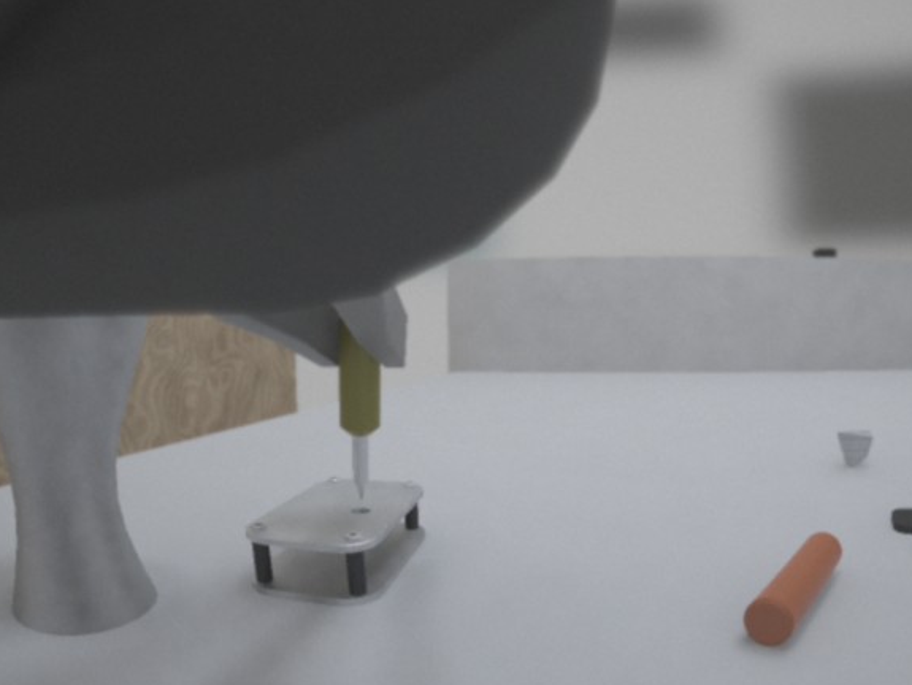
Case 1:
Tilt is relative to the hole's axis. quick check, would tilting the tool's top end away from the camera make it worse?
no
